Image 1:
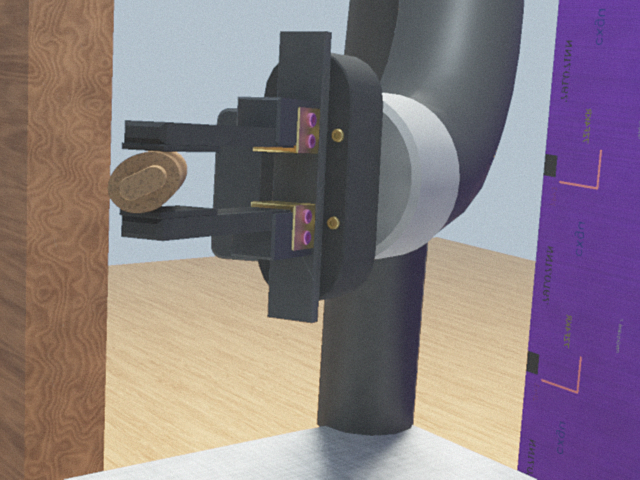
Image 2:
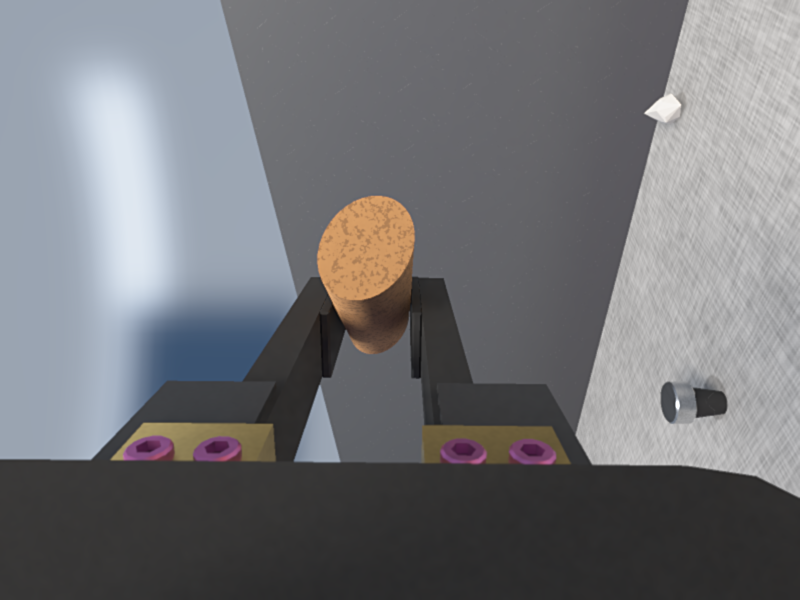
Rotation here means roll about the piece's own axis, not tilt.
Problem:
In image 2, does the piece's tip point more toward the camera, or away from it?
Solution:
Away
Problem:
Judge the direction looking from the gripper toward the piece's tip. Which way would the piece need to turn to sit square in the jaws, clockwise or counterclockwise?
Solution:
Counterclockwise
